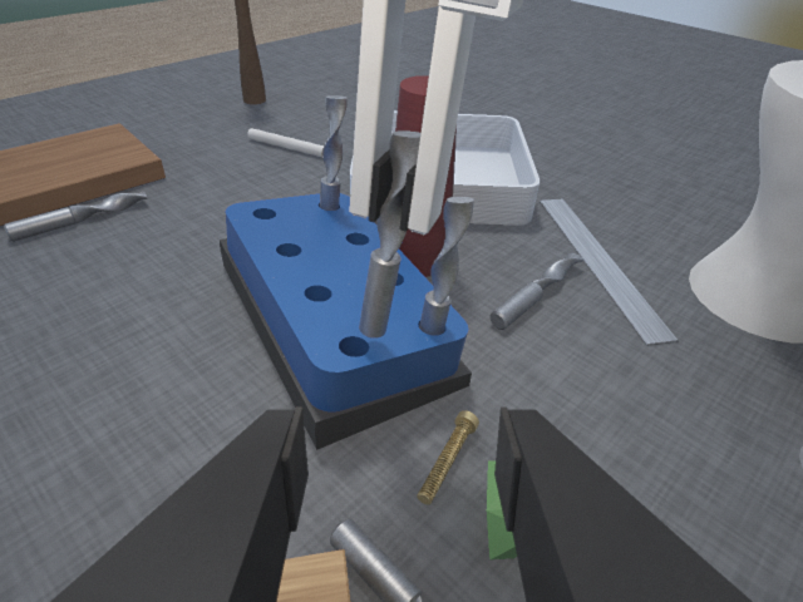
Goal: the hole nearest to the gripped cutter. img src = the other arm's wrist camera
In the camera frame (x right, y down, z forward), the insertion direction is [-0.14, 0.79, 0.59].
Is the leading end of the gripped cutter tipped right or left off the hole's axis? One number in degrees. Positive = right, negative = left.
-2

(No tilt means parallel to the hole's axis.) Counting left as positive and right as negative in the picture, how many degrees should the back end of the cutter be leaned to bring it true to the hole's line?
2°

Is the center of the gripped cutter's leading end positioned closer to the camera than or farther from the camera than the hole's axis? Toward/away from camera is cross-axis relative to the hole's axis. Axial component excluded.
Farther

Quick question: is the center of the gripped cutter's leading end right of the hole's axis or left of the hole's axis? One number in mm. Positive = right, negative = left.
+6.2

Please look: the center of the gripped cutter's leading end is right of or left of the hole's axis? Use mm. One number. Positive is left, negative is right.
-6.2
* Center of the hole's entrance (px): [353, 346]
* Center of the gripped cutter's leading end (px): [372, 330]
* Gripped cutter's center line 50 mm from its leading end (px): [393, 215]
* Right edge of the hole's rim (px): [369, 348]
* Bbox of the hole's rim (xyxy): [338, 336, 369, 357]
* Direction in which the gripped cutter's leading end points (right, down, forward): [-0.17, 0.79, 0.59]
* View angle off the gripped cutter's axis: 50°
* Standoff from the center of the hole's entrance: 6.8 mm
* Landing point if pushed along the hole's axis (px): [370, 344]
